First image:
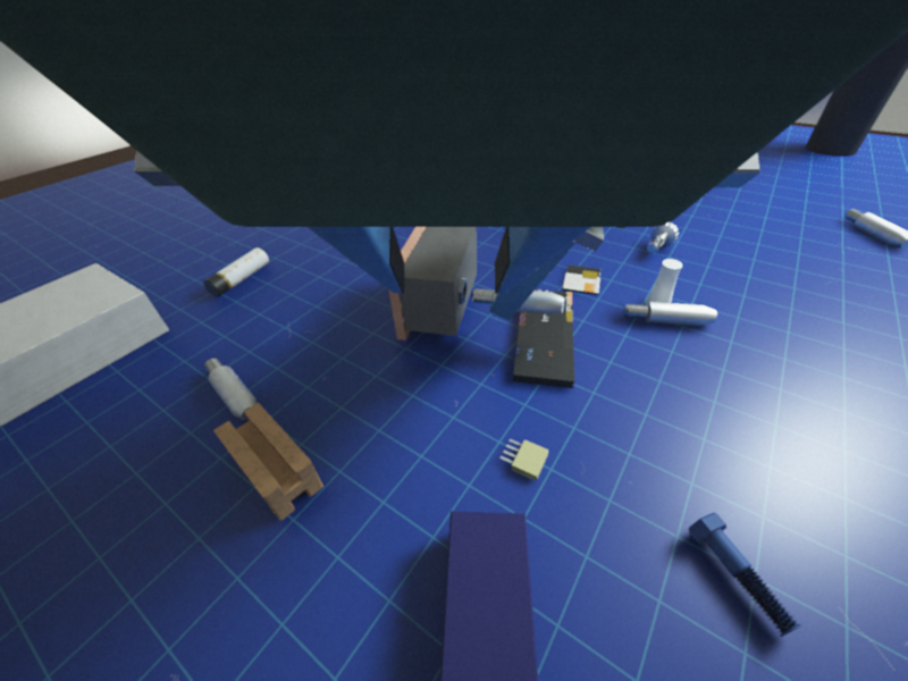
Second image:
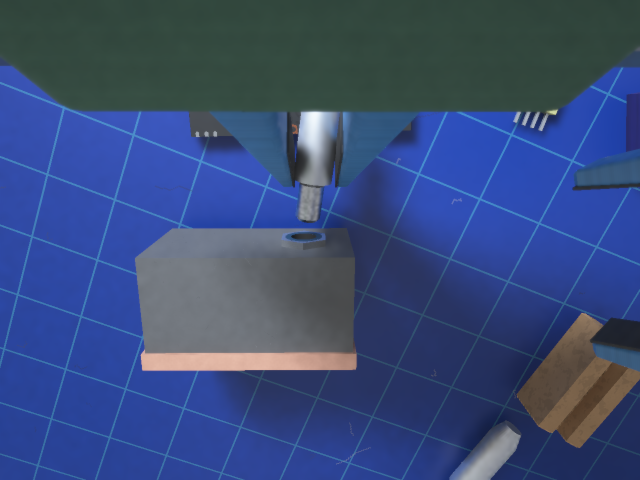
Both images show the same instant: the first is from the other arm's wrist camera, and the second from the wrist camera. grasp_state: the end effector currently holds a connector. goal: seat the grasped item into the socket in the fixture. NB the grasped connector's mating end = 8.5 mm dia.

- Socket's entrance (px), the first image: (464, 291)
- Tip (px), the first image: (473, 295)
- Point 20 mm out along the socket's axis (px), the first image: (498, 294)
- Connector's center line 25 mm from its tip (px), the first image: (514, 300)
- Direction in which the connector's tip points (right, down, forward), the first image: [-0.93, -0.14, 0.34]
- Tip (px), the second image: (307, 220)
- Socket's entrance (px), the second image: (303, 236)
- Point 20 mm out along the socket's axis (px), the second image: (303, 178)
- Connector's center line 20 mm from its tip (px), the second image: (314, 162)
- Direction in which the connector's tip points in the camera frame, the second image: [-0.14, 0.93, 0.34]
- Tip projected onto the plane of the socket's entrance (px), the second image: (307, 235)
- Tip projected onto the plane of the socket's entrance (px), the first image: (464, 294)
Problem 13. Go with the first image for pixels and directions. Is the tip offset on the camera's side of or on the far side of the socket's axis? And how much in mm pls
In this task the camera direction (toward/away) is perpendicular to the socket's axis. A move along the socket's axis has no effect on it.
0.0 mm
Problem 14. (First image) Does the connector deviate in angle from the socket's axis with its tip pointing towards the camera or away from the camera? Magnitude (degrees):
9° away
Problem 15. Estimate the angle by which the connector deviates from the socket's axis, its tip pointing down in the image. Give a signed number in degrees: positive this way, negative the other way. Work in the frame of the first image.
0
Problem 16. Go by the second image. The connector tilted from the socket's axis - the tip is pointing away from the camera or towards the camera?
Away
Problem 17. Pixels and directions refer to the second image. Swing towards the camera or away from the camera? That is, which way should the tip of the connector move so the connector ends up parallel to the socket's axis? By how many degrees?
5° towards
